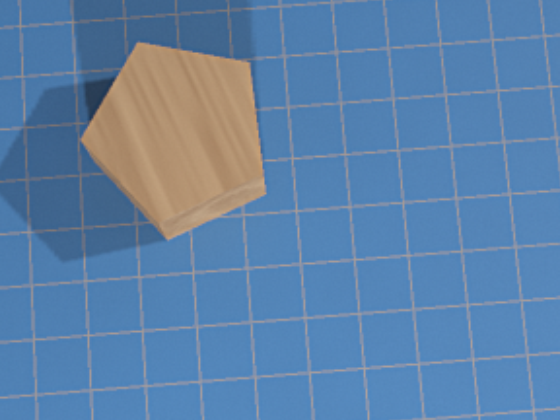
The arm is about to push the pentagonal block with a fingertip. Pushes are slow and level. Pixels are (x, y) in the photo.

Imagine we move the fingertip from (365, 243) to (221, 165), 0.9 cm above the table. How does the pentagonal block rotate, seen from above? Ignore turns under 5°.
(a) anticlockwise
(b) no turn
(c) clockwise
b
